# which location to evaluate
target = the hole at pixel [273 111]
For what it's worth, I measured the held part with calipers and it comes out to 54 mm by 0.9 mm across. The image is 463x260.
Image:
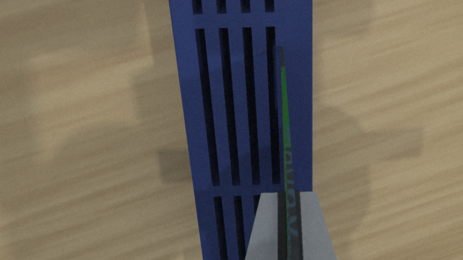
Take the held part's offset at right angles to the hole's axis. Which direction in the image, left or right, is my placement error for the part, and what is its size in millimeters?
Right, 3 mm

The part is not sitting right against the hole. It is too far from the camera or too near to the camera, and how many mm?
Too far from the camera, by 5 mm.

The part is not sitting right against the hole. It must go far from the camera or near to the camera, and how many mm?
Near to the camera, by 5 mm.
